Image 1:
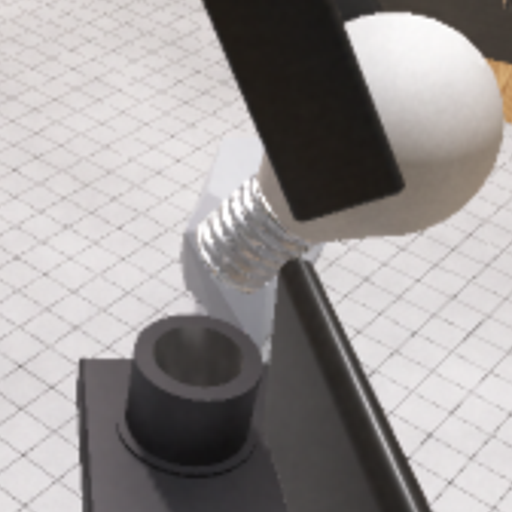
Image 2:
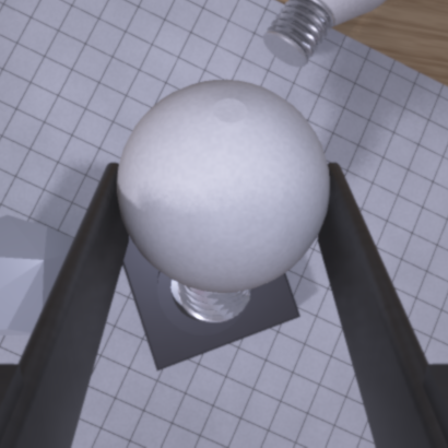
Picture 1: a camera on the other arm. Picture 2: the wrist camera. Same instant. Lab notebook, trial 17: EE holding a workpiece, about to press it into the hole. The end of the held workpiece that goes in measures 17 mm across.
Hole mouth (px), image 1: (198, 355)
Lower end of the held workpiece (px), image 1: (227, 257)
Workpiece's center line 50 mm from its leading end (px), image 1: (441, 79)
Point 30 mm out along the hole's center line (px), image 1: (219, 231)
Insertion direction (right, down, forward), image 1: [-0.05, 0.79, 0.61]
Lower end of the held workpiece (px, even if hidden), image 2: (214, 289)
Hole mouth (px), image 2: (204, 287)
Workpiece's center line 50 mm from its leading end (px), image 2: (227, 139)
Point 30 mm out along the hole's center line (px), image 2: (215, 302)
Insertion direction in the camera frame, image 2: [-0.12, 0.10, 0.99]
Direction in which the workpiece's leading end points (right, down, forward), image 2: [-0.06, 0.64, 0.77]
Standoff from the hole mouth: 24.8 mm
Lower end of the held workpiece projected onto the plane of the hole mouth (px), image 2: (205, 278)
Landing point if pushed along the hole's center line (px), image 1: (209, 358)

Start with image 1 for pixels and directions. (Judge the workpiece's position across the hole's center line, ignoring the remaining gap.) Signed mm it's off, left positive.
-2.2 mm

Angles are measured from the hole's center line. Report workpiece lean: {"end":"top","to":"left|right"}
{"end":"top","to":"right"}

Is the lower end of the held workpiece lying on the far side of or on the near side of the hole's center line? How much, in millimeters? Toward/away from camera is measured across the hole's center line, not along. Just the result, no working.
Near side, 0.4 mm

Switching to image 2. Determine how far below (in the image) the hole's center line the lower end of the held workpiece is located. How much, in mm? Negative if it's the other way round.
-2.3

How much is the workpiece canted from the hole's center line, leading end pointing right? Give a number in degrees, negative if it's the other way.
+2.3

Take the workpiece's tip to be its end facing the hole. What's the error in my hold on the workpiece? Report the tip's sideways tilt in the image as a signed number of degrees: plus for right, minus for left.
2.3°
